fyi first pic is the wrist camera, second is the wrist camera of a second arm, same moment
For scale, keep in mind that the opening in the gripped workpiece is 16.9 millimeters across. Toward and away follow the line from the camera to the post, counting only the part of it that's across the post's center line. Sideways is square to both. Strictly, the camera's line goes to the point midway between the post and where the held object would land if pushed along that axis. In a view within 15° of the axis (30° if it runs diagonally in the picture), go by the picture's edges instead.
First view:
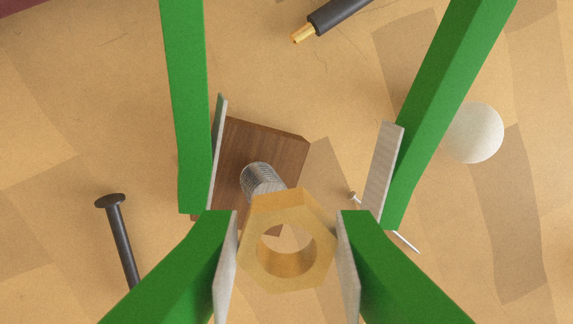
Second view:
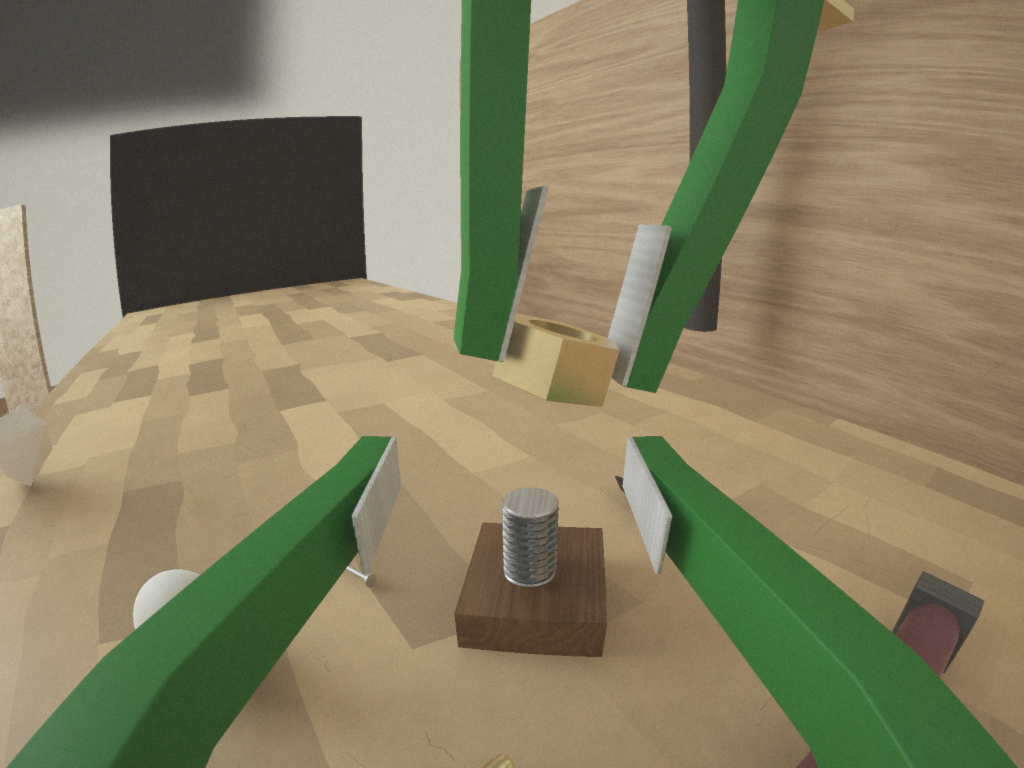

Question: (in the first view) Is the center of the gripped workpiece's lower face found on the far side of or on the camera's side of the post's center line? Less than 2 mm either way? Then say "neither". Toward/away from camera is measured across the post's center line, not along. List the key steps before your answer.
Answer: The first view: leading end at (286, 229), post at (270, 200)
The second view: leading end at (548, 384), post at (530, 500)
Let g be the gap along the axis, d the offset away from the first view's camera, and s the offset to the right in the first view
s ≈ -0.4 mm
In the first view it looks 10.0 mm out along the axis: 0.44 g + 0.9 d = 10.0
In the second view it looks 27.3 mm out along the axis: 0.85 g + 0.39 d - 0.35 s = 27.3
Solving: g = 34.6 mm, d = -5.8 mm
Answer: Camera's side
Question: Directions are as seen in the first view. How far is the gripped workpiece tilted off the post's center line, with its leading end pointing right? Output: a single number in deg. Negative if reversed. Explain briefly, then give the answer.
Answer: Leading end at (286, 229)
10 mm back along its center line: (286, 245)
If it were straight, that would be at (295, 244)
The difference has a component of 8.3 px left
At about 3.55 px/mm, that's 8.3 / 3.55 = 2.3 mm
Its rear end leans asin(2.3 / 10) = 13° that way, so its leading end points right
Answer: 13
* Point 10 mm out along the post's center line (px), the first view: (277, 210)
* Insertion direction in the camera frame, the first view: [-0.26, -0.30, 0.92]
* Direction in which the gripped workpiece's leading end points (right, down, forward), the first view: [0.00, -0.32, 0.95]
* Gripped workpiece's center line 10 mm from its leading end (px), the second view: (559, 344)
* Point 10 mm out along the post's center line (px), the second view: (530, 468)
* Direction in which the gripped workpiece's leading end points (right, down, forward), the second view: [-0.24, 0.94, 0.25]
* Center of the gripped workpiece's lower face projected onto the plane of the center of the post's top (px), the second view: (546, 508)
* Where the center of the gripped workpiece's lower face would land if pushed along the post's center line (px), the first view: (262, 188)
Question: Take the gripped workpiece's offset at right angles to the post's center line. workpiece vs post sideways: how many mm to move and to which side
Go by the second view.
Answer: 4.2 mm, left
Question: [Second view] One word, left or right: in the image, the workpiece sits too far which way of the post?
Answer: right
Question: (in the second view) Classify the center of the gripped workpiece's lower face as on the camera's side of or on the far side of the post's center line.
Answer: Camera's side
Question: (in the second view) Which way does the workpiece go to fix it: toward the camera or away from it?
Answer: Away from the camera, 4.0 mm.
